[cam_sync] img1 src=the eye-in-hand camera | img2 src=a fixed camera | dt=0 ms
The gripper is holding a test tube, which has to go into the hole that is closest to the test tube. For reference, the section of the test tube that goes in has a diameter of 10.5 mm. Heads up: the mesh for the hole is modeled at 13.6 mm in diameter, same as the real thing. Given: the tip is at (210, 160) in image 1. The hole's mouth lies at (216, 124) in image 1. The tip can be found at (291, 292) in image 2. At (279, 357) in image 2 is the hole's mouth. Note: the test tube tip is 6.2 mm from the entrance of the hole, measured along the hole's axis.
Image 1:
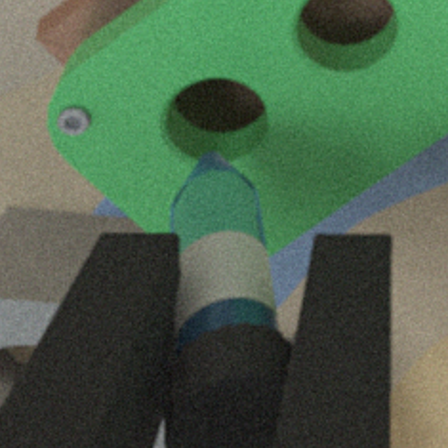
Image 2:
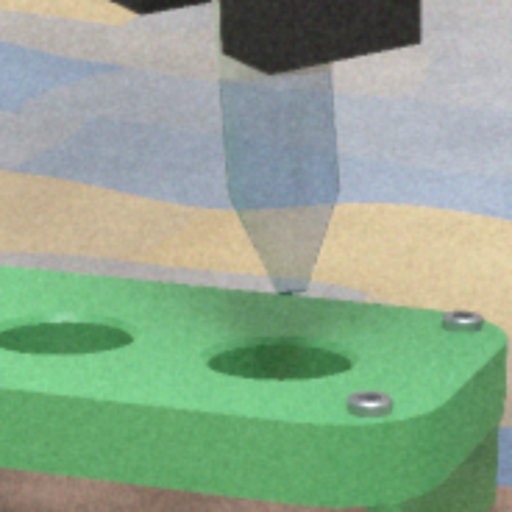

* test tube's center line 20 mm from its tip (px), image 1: (221, 268)
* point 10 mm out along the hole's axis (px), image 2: (280, 253)
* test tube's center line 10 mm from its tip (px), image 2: (283, 185)
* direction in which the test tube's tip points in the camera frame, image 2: [0.07, 0.99, 0.12]
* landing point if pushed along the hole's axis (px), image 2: (291, 356)
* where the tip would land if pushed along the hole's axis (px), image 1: (215, 131)
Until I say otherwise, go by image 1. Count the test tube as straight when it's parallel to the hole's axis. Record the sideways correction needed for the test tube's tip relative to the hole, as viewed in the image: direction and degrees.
Right, 9.2°
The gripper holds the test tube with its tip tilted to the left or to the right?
The tip is tilted to the left.
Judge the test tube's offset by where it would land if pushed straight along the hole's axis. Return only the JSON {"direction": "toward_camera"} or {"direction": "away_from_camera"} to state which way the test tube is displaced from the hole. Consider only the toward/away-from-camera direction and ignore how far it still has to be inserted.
{"direction": "away_from_camera"}
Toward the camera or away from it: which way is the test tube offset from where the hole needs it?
Away
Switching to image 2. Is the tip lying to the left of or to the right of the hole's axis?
right
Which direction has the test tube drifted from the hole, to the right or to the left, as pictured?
It has drifted to the right.
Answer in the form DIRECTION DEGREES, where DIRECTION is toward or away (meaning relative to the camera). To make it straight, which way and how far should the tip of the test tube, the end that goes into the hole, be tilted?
away 7.9
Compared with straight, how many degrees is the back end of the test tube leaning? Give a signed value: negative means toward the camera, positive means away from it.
+7.9°
